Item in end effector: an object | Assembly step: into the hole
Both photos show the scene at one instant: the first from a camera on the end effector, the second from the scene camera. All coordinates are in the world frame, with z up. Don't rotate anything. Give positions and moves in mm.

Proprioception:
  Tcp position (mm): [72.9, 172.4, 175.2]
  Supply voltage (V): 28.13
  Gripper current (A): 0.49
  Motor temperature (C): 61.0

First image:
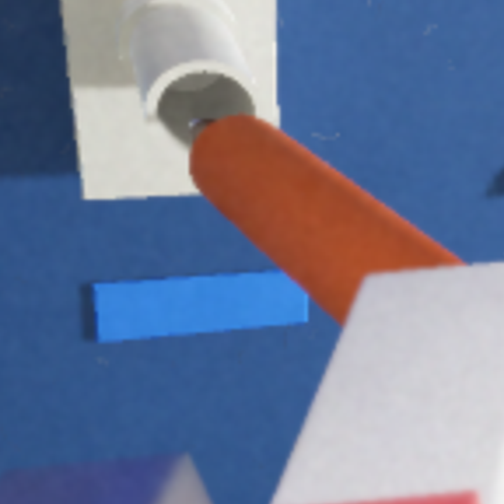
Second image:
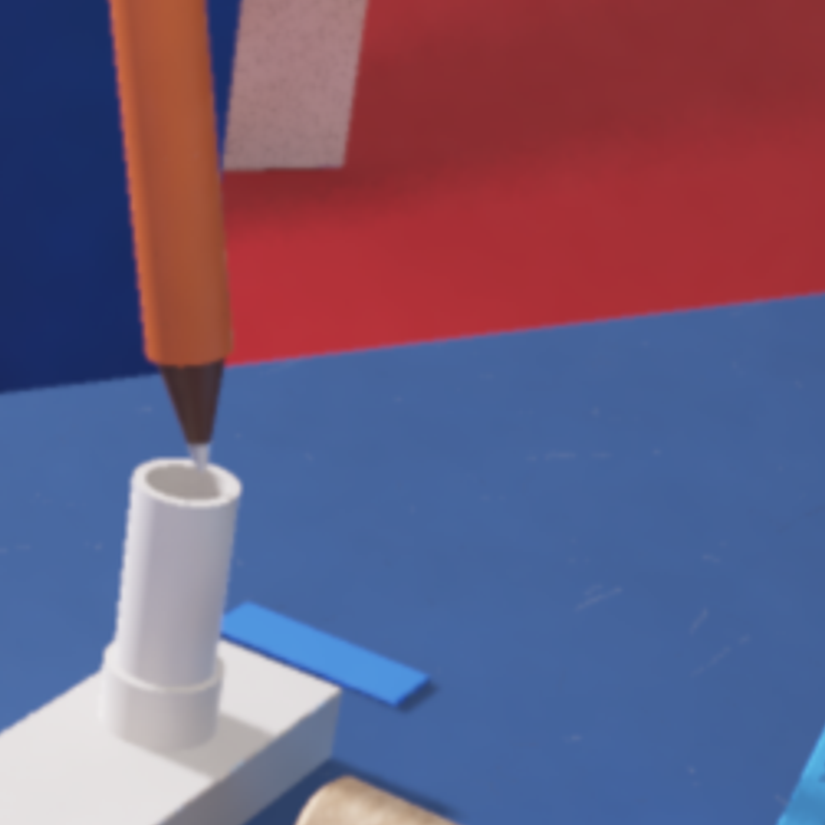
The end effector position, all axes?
[72.9, 172.4, 175.2]
